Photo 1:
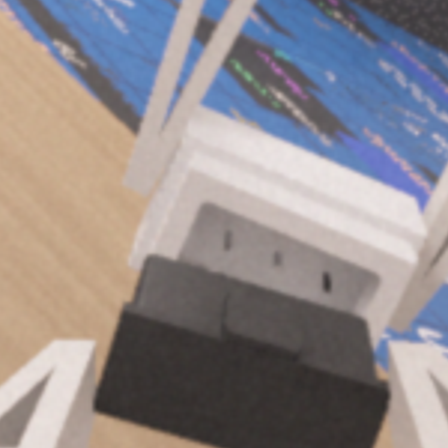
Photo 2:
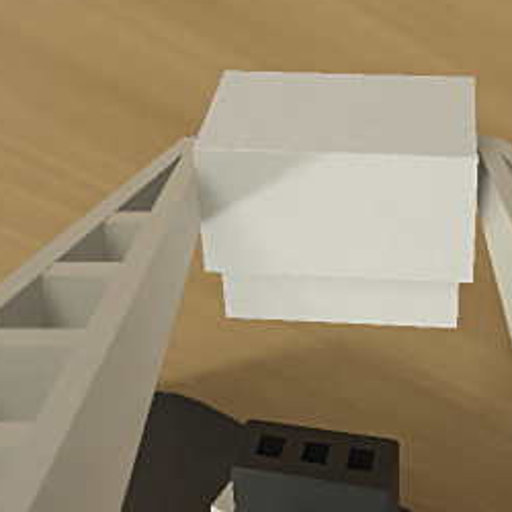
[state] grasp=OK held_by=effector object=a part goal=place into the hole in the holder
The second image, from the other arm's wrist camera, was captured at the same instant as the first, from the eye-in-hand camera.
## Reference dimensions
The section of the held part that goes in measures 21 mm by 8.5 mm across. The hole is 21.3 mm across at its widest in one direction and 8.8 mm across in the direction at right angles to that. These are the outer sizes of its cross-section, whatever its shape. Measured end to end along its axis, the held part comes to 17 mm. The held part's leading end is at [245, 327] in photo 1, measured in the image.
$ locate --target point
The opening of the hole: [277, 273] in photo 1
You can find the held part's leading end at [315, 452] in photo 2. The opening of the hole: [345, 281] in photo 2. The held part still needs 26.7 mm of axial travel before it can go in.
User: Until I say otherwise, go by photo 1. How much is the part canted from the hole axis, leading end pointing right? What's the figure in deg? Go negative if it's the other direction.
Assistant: 0

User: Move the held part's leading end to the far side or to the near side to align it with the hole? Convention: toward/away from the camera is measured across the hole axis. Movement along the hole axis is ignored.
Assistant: far side

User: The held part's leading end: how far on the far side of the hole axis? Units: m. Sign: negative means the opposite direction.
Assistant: -0.0037

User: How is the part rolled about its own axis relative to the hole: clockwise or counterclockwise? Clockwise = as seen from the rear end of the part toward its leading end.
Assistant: counterclockwise

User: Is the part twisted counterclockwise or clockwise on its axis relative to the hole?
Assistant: counterclockwise

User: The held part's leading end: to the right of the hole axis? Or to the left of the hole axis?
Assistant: left

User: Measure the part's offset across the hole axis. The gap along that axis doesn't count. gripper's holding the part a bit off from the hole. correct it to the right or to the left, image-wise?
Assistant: to the right

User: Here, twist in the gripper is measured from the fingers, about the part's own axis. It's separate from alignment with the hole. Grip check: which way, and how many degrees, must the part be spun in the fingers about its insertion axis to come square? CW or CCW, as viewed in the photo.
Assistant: CCW 17°
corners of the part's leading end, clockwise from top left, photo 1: [146, 249], [371, 318], [340, 402], [119, 335]
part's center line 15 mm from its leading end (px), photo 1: [242, 392]
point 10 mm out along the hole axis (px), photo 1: [278, 304]
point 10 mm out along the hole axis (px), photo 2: [347, 344]
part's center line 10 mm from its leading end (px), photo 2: [317, 505]
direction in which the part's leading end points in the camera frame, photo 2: [-0.02, -0.90, -0.44]
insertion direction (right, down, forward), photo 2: [-0.02, -0.90, -0.44]
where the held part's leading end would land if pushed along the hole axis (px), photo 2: [307, 292]
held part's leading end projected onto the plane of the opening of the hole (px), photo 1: [249, 239]
